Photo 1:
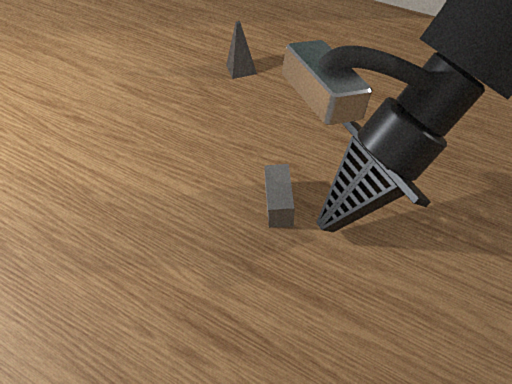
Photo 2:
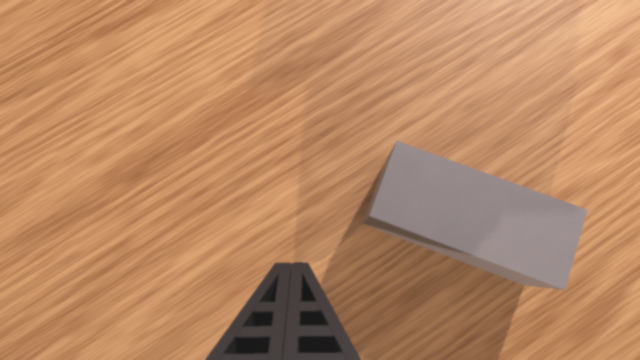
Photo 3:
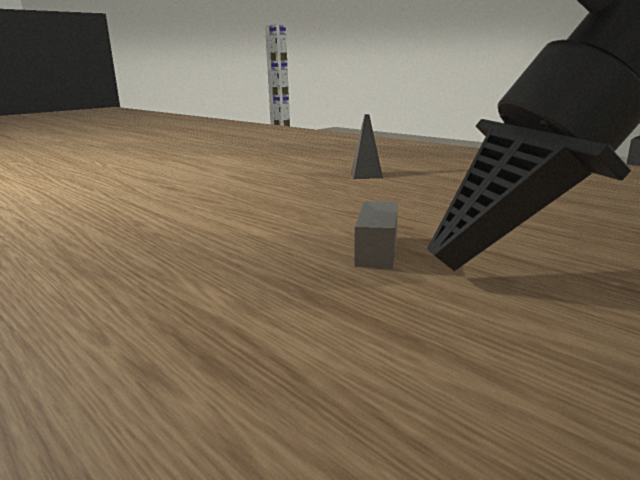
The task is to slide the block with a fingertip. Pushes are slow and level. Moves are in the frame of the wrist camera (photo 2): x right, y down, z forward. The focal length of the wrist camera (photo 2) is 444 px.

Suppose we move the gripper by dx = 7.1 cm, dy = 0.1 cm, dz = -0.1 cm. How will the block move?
It slides, and turns counterclockwise by about 10° (seen from above).

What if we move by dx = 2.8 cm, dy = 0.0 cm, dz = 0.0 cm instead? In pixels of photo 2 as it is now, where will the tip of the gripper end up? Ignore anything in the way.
(393, 283)

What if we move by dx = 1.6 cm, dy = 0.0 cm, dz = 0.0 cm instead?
(349, 283)

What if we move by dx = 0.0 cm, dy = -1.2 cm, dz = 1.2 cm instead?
(295, 236)
